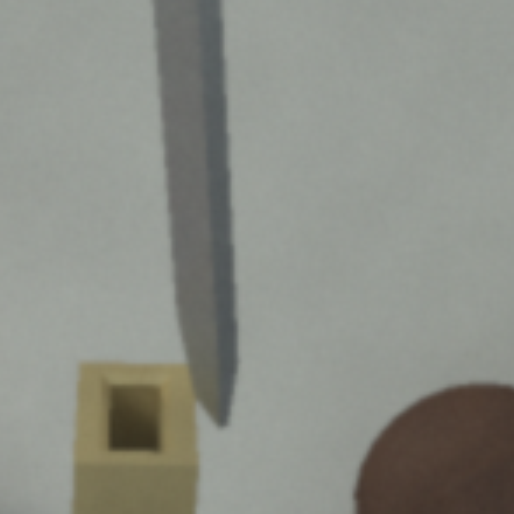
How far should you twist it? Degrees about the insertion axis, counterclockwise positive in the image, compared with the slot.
-18.7
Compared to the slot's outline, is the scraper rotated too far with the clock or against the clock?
against
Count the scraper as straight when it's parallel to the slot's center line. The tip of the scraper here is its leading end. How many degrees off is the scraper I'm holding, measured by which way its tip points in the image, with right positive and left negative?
6.9°
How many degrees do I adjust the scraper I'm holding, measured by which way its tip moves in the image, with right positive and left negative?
-6.9°
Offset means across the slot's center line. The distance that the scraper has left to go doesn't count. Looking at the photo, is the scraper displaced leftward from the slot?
No
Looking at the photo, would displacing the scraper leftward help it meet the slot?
Yes
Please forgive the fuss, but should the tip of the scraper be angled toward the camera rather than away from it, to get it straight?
Yes
